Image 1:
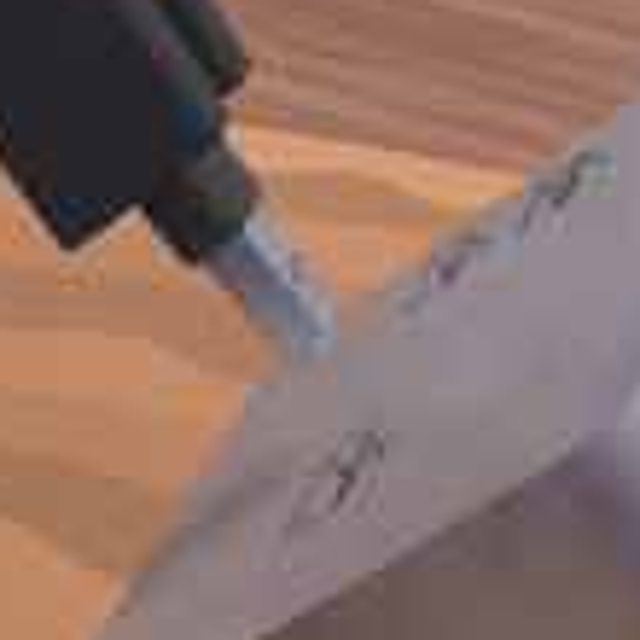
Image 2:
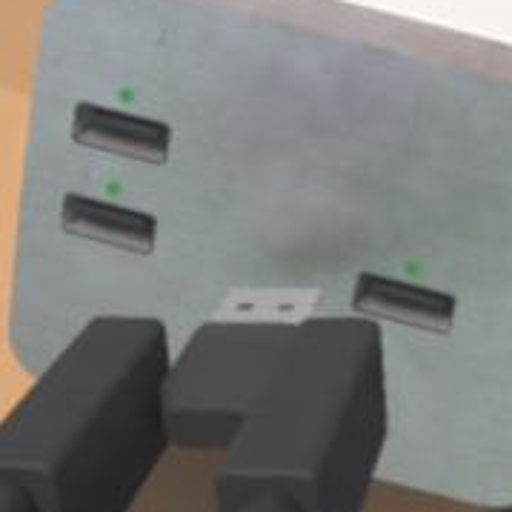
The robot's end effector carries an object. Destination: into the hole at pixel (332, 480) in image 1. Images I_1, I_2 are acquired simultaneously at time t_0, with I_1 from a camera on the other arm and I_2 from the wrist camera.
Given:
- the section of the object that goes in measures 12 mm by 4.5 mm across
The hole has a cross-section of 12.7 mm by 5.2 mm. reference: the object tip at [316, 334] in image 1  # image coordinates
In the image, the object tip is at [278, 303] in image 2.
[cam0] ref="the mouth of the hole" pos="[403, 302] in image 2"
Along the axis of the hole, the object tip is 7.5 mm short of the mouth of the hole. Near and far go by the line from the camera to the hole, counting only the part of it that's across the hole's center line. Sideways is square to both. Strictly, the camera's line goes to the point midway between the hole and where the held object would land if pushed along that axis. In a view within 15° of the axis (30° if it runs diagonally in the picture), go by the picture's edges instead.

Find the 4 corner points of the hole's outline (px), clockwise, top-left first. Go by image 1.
[328, 458], [375, 427], [337, 504], [288, 535]
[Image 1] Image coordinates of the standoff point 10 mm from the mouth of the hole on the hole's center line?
[254, 388]
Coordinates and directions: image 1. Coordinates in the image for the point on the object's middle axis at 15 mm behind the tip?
[204, 200]
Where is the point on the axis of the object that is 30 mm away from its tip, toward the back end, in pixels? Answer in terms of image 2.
[215, 421]
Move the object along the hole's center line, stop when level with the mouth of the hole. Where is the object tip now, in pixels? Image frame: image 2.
[291, 278]
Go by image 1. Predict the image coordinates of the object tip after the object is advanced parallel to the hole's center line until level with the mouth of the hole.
[370, 399]
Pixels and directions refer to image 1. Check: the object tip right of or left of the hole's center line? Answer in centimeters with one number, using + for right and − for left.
0.66
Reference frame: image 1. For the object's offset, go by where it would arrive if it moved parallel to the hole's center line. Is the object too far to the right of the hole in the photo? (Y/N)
Y
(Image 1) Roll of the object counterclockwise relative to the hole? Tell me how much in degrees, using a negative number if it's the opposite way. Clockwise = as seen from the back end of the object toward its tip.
16
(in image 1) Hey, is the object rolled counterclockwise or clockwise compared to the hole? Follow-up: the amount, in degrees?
counterclockwise, 16°
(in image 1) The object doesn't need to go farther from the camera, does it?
No, it doesn't.
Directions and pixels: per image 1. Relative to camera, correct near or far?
Near
